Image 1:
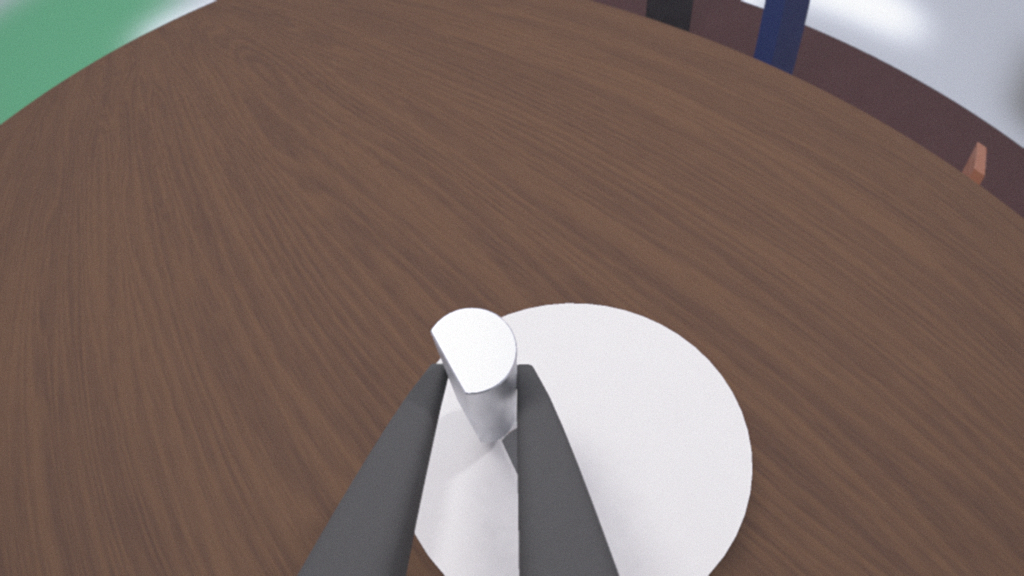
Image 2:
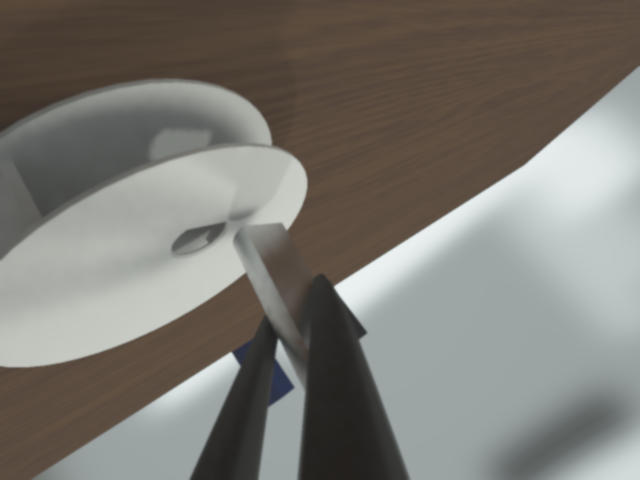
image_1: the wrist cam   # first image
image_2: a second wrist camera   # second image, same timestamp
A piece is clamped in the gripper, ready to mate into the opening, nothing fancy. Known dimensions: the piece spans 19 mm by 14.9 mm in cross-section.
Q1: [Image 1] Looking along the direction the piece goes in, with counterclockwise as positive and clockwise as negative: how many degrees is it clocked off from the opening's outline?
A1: 7°
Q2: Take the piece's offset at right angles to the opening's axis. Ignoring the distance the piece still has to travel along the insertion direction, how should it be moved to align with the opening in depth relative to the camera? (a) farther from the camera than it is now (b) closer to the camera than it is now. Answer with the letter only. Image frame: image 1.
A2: b
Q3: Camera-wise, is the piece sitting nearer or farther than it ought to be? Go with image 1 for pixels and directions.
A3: farther
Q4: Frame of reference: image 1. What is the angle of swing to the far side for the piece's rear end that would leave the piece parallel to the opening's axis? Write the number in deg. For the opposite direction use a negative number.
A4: 13
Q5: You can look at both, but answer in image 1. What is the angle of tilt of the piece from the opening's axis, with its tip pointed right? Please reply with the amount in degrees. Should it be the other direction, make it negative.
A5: -1
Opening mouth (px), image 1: (529, 453)
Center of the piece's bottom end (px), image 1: (484, 413)
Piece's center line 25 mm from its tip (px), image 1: (479, 390)
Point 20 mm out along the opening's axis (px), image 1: (529, 427)
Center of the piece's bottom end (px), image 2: (257, 233)
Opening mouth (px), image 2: (201, 238)
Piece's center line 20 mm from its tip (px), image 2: (282, 279)
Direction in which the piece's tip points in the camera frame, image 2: [-0.48, -0.76, 0.45]
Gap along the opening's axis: 8 mm
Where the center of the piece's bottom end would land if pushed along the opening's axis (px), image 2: (245, 215)
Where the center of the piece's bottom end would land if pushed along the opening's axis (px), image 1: (486, 424)
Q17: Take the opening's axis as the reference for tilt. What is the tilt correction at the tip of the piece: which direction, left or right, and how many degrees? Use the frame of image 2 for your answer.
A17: Left, 7°
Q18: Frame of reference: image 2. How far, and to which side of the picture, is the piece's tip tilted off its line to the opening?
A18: 7° to the right
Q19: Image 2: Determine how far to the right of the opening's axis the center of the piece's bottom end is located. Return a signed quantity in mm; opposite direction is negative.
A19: 17
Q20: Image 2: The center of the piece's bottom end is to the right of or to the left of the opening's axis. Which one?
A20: Right
